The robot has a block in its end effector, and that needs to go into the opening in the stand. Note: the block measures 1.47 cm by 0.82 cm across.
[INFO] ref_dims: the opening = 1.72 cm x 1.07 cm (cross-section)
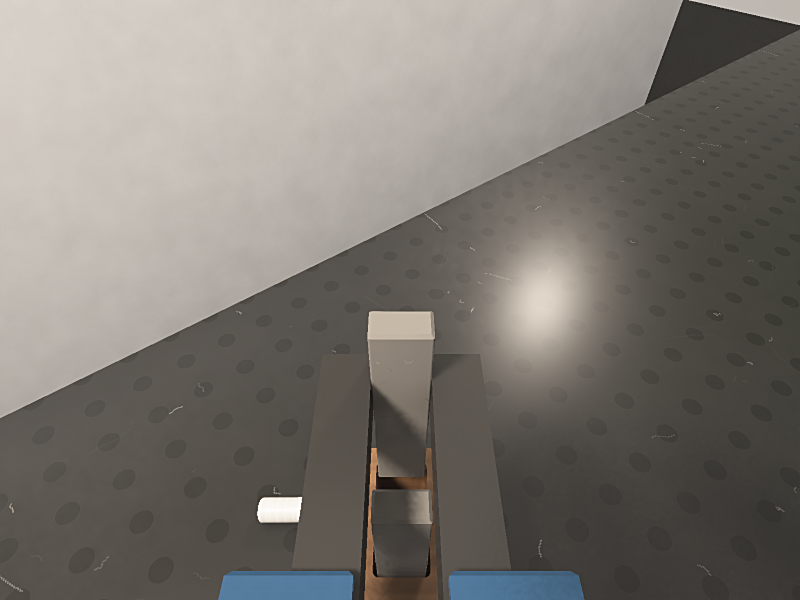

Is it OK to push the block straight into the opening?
Yes. It's lined up and straight, so guide it straight in.
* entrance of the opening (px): [401, 477]
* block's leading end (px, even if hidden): [401, 465]
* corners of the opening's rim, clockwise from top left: [376, 462], [426, 462], [427, 493], [375, 493]
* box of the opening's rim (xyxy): [375, 462, 427, 493]
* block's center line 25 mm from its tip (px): [401, 427]
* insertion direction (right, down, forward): [0.00, 0.70, 0.72]
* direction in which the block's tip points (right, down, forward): [0.00, 0.70, 0.72]
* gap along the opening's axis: 7.6 mm
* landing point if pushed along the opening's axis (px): [401, 475]
